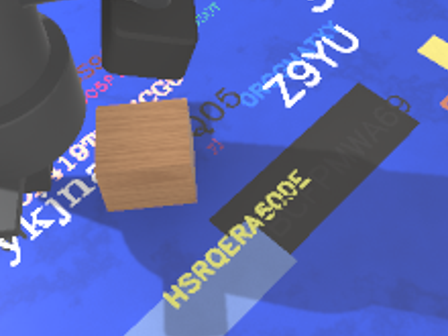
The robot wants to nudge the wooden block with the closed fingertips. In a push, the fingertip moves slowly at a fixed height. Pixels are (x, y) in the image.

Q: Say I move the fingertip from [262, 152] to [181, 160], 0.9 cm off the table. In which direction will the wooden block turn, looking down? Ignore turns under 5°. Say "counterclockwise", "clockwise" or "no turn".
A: no turn

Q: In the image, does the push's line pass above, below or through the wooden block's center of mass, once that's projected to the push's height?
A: Through it

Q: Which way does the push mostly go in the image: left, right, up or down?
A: left
